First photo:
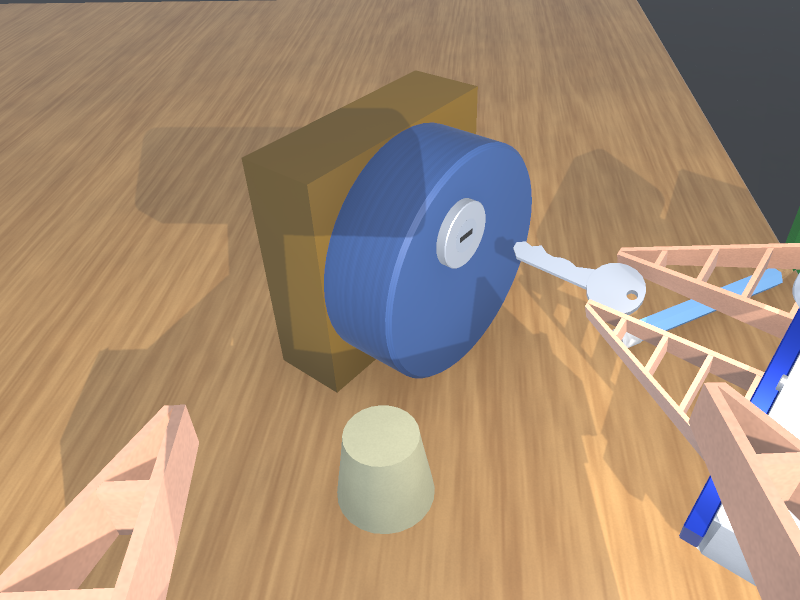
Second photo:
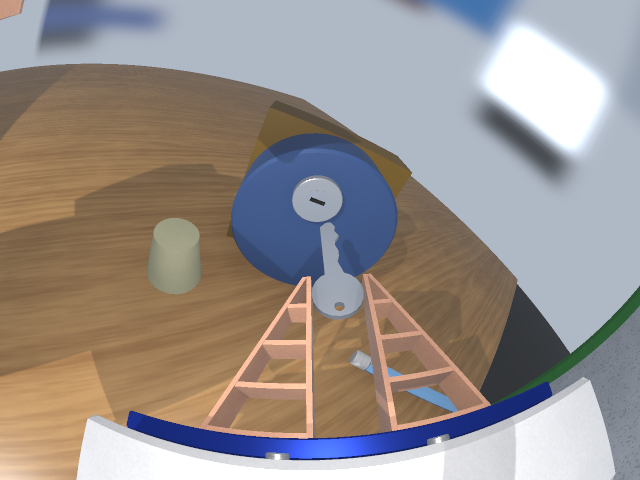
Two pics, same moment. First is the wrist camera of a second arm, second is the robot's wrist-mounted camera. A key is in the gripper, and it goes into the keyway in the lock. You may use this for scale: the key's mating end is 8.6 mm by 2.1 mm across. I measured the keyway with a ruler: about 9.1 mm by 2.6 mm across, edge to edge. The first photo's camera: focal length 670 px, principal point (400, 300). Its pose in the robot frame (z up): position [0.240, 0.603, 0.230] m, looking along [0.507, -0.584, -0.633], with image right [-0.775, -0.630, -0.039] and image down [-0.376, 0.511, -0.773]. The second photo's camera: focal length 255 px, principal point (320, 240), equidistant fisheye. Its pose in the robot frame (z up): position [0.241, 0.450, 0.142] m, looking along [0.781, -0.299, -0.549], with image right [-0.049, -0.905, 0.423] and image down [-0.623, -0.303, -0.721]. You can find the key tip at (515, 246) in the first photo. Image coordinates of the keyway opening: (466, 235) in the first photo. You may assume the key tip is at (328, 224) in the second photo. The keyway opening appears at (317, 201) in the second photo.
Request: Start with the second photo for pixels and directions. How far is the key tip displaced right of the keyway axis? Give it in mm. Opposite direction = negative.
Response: 4.3

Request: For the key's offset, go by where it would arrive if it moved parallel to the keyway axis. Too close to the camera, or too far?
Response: Too far.

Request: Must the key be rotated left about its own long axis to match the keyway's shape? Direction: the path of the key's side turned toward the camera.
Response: no

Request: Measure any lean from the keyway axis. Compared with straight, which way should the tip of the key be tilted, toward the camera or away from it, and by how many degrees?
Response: Away from the camera, 7°

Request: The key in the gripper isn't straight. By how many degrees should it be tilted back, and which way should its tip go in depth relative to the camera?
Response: 7°, tip away from the camera

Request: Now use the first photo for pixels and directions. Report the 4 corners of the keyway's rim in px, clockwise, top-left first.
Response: (459, 238), (472, 227), (472, 233), (459, 243)

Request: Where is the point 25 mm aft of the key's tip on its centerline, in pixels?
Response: (573, 271)

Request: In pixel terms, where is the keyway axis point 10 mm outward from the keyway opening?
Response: (487, 243)

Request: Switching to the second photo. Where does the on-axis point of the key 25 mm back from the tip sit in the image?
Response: (333, 262)

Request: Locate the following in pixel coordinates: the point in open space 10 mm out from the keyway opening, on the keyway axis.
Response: (318, 210)

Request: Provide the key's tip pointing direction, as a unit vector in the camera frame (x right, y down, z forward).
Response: [-0.07, -0.72, 0.69]

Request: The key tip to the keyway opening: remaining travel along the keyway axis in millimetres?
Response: 19.8 mm

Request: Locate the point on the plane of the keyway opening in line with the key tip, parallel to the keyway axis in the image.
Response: (325, 204)

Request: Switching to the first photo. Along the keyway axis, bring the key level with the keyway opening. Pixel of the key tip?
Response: (473, 229)

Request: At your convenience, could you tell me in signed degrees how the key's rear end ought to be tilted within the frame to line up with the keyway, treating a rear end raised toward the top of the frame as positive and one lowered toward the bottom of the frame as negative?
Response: +2°

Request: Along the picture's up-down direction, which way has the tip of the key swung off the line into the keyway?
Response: Upward
